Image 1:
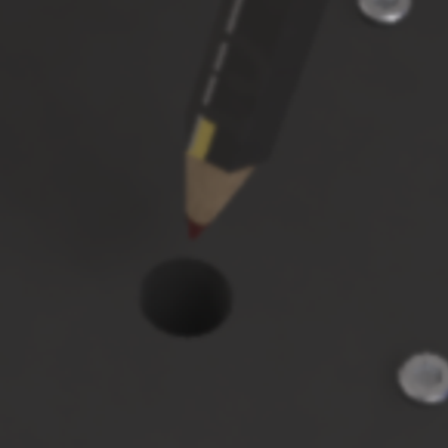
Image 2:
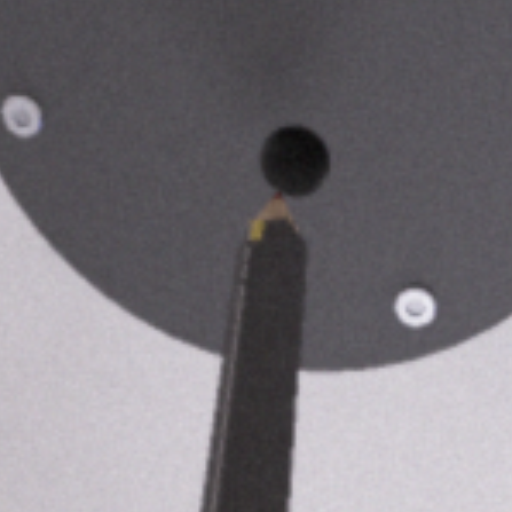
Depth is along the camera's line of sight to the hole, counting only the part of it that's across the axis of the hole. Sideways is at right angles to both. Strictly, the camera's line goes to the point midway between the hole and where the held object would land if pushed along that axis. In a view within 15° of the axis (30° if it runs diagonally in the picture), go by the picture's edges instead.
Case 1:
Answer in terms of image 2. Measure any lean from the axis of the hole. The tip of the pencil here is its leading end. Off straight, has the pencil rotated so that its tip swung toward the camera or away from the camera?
Away from the camera

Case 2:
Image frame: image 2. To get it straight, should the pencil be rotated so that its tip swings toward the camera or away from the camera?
Toward the camera

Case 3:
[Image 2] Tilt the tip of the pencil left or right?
Right
